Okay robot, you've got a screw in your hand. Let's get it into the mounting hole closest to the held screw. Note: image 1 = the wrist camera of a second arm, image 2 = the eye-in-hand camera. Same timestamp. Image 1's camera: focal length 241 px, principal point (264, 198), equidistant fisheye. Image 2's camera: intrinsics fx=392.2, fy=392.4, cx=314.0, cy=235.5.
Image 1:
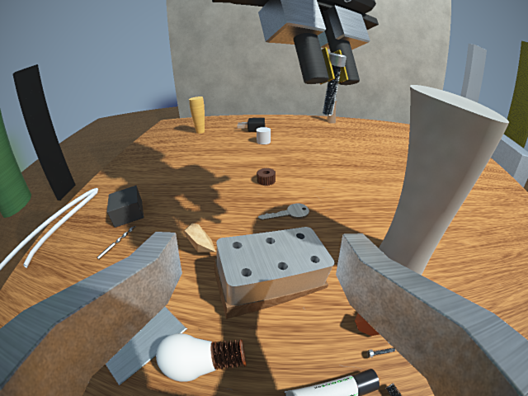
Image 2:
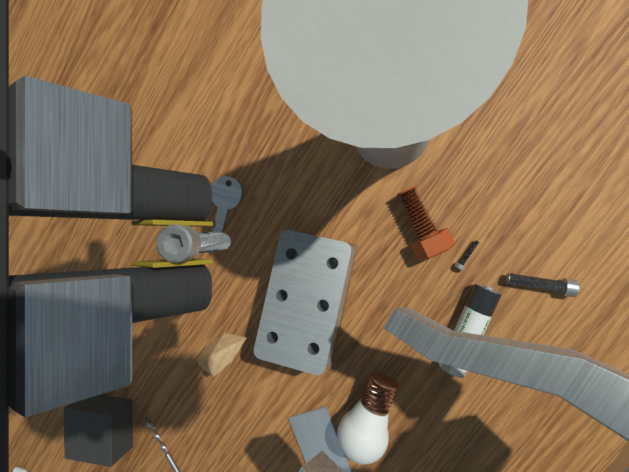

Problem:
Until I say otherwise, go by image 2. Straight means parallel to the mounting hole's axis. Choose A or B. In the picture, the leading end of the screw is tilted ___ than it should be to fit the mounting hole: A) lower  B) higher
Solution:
B
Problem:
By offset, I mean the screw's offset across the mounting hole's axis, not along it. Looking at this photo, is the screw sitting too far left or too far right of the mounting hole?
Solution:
It's sitting too far left.
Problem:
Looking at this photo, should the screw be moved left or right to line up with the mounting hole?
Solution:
It should be moved right.
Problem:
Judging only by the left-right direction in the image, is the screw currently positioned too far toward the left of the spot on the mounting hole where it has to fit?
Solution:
Yes
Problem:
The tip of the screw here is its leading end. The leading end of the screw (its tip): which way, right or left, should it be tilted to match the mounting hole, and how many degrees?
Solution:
Right, 3°
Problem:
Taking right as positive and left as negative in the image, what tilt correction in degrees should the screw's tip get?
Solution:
3°
